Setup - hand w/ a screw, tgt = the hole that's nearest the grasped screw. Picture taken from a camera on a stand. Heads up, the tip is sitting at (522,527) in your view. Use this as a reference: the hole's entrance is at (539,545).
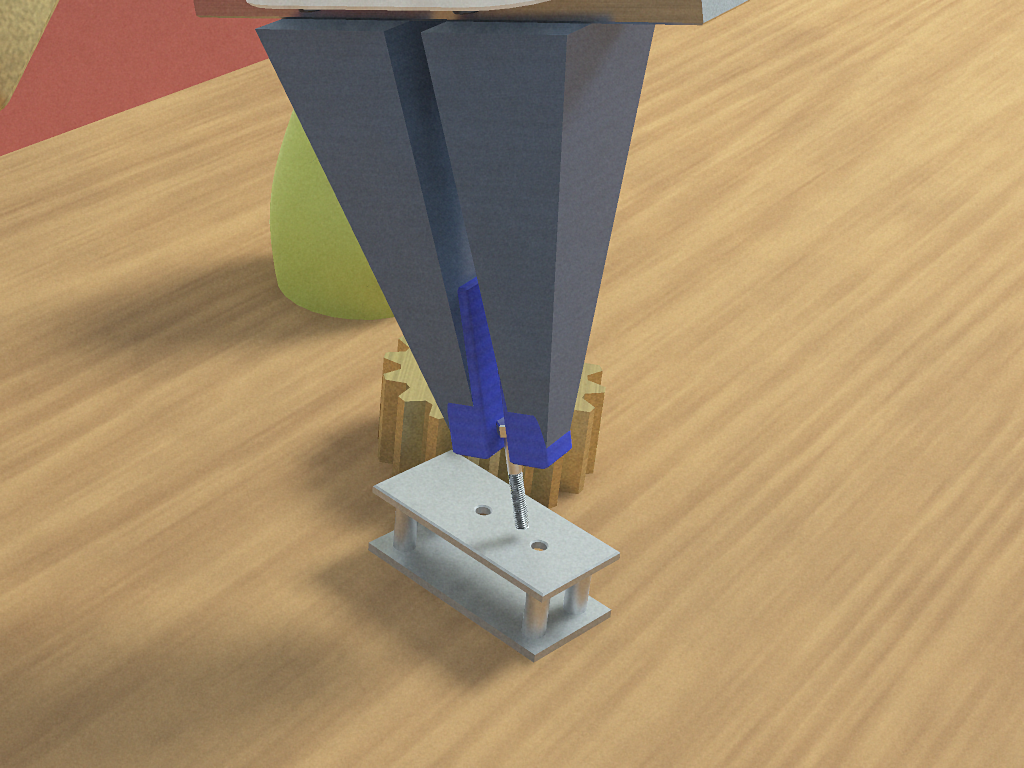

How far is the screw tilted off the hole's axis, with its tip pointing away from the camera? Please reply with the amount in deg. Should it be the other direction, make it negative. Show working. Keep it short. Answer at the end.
If it were straight, the screw would be seen about 56° from end-on
It's seen about 63° from end-on
Its top leans 63 - 56 = 7° further from the camera, so its tip points nearer to the camera
Final answer: -7
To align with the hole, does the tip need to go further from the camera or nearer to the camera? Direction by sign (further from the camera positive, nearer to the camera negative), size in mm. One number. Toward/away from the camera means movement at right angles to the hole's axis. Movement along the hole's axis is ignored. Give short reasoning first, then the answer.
Tip at (522,527), hole at (539,545)
Gap along the axis ≈ 2.1 mm
Pushed straight in, it lands at (521,535)
Its miss has a component of 7.4 px further from the camera
Scale that way ≈ 2.77 px/mm
Offset = 7.4 / 2.77 = 2.7 mm
Final answer: -2.7
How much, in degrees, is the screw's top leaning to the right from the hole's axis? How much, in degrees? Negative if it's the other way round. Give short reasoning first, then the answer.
Tip at (522,527)
10 mm back along its center line: (516,483)
If it were straight, that would be at (527,486)
The difference has a component of 11.0 px to the left
At about 4.91 px/mm, that's 11.0 / 4.91 = 2.2 mm
Its top leans asin(2.2 / 10) = 13° that way, so its tip points to the right
Final answer: -13
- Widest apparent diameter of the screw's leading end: 14 px
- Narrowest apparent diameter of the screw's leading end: 7 px
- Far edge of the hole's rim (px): (539,540)
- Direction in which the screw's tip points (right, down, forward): [0.12, 0.92, 0.38]
